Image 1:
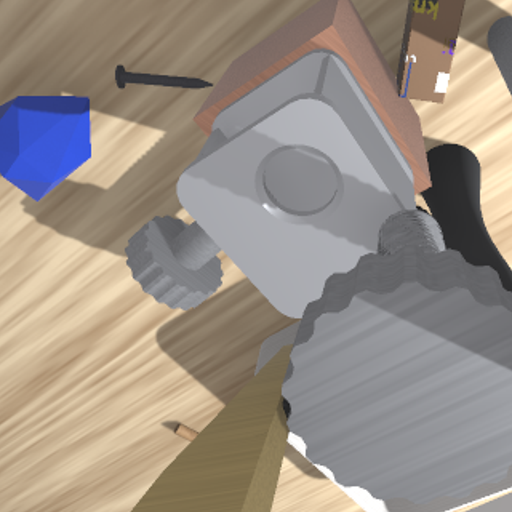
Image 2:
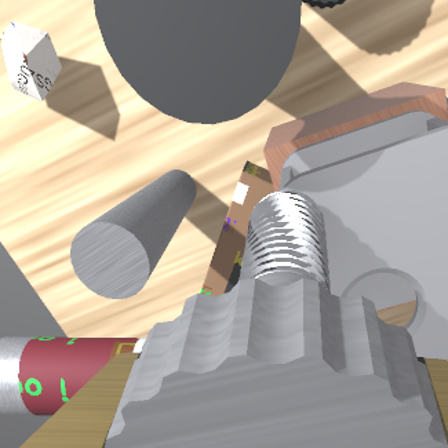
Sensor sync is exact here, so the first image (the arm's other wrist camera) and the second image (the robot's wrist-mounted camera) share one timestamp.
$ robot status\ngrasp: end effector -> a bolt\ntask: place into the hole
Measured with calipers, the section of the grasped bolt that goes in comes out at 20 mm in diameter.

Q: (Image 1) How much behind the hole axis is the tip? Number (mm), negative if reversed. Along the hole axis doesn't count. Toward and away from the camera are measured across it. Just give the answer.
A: 14.5

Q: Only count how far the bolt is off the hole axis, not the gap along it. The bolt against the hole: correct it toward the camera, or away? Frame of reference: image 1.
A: toward the camera

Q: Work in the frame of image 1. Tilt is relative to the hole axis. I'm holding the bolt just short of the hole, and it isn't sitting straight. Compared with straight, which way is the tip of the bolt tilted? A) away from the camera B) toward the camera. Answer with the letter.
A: A

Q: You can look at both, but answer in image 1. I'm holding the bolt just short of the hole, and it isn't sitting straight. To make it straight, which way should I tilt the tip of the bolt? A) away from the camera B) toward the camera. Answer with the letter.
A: B

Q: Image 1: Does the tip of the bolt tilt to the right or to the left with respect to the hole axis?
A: right

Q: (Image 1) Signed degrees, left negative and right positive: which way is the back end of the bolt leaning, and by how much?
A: -3°
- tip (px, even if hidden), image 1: (410, 239)
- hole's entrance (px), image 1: (299, 186)
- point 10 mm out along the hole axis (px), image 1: (295, 203)
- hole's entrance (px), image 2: (381, 311)
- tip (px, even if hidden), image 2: (286, 226)
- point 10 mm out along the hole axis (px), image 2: (386, 326)
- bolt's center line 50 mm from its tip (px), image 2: (281, 347)
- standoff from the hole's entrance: 1.8 mm
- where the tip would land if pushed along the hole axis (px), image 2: (286, 224)
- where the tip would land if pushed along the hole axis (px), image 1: (410, 235)
